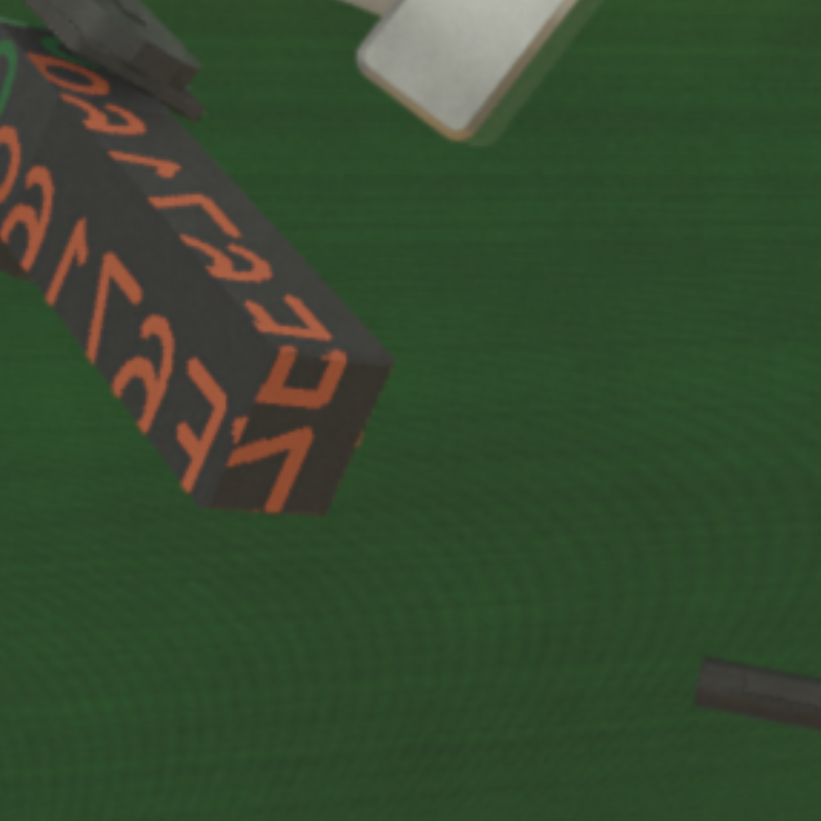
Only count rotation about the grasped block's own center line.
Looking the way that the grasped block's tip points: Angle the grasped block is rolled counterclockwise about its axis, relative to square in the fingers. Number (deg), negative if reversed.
-17
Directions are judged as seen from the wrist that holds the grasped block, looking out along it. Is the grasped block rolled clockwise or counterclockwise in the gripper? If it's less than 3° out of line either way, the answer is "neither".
Clockwise
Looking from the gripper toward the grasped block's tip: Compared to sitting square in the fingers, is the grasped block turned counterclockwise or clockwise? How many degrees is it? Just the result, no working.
Clockwise, 17°
